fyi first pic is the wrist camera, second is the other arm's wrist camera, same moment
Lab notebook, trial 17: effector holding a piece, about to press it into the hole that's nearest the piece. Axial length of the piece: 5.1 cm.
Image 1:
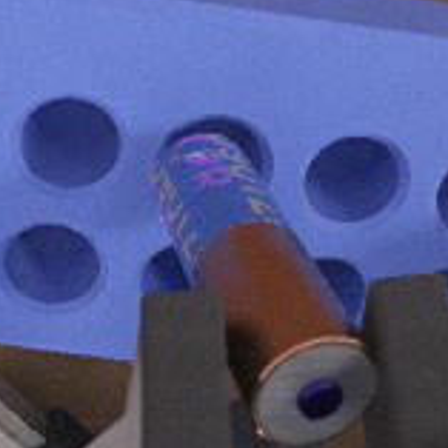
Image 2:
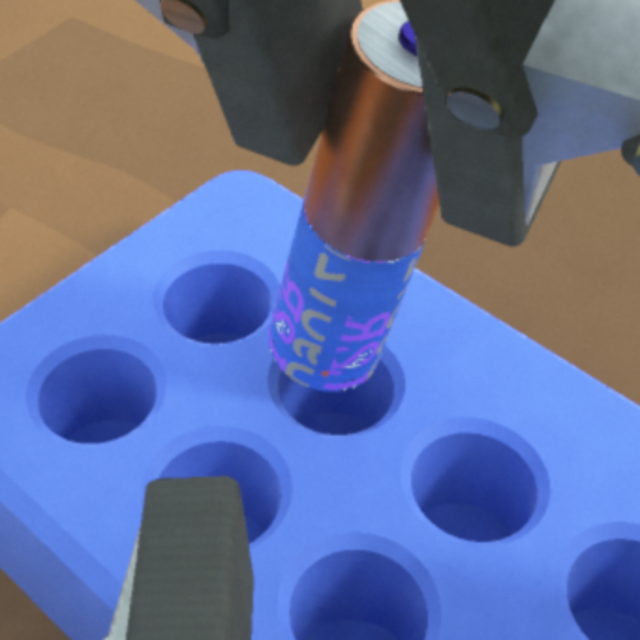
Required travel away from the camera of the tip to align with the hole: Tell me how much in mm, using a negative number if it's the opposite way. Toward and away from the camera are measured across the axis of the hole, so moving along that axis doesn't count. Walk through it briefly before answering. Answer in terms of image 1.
Image 1: tip at [199, 178], hole at [214, 167]
Image 2: tip at [323, 343], hole at [336, 380]
Let g be the gap along the axis, d the offset away from image 1's camera, and s the offset to the right in image 1
s ≈ -2.4 mm
In image 1 it looks 1.1 mm out along the axis: 0.47 g + 0.88 d + 0.01 s = 1.1
In image 2 it looks 4.3 mm out along the axis: 0.64 g - 0.72 d - 0.27 s = 4.3
Solving: g = 4.5 mm, d = -1.1 mm
Answer: +1.1

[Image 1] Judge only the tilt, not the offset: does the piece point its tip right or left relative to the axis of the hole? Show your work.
Tip at [199, 178]
50 mm back along its center line: [318, 396]
If it were straight, that would be at [227, 408]
The difference has a component of 92.3 px right
At about 9.92 px/mm, that's 92.3 / 9.92 = 9.3 mm
Its rear end leans asin(9.3 / 50) = 11° that way, so its tip points left
Answer: left
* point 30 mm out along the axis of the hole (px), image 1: [232, 281]
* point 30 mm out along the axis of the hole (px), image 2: [346, 203]
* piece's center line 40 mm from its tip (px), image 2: [398, 116]
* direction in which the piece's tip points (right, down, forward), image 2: [-0.18, 0.73, 0.66]
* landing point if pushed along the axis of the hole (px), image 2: [322, 367]
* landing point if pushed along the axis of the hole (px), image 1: [197, 163]

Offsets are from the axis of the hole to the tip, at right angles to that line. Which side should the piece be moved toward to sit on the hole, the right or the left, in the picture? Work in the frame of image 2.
right

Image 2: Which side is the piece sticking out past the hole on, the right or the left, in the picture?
left
